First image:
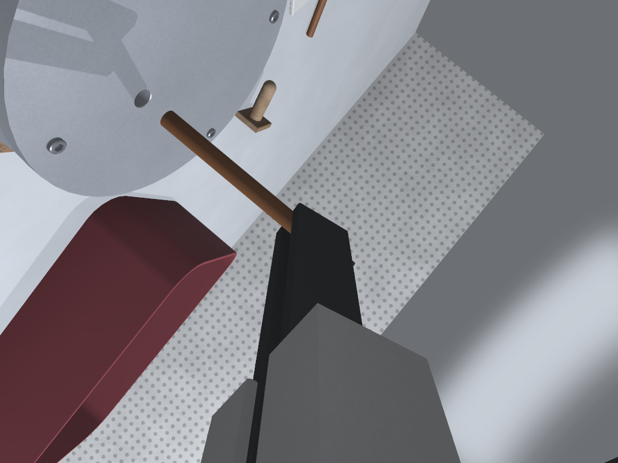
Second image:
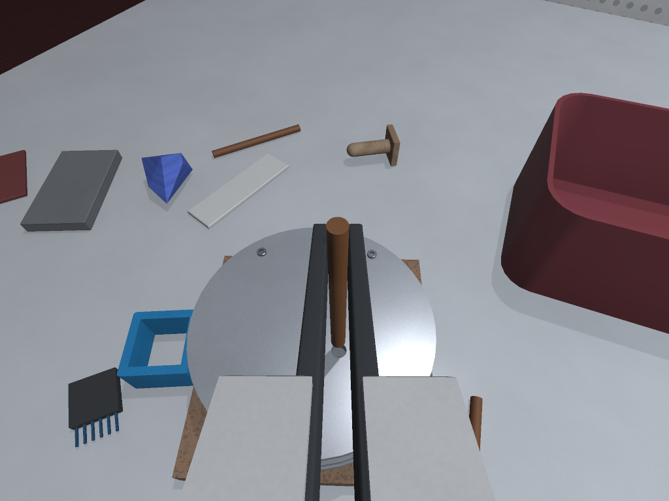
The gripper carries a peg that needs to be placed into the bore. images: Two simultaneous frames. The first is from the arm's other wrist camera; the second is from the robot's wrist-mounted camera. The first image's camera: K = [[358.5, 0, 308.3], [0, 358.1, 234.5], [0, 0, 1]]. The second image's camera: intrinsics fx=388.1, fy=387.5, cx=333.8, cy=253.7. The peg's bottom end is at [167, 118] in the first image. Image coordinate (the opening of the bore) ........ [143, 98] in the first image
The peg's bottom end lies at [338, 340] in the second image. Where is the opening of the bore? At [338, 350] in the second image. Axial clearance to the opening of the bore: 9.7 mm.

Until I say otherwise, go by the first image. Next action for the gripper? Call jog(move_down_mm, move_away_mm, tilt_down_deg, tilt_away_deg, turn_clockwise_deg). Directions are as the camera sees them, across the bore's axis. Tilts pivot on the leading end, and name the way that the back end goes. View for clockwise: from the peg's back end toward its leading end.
jog(0.2, 0.1, 0, 0, 0)
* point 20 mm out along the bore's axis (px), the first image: [193, 140]
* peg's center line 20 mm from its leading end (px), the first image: [218, 160]
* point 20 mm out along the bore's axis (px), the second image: [338, 329]
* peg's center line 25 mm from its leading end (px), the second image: [338, 311]
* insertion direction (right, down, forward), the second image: [0.01, 0.58, 0.82]
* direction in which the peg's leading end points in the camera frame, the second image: [0.01, 0.58, 0.82]
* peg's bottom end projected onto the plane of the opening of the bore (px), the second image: [338, 350]
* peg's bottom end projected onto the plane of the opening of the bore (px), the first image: [143, 98]
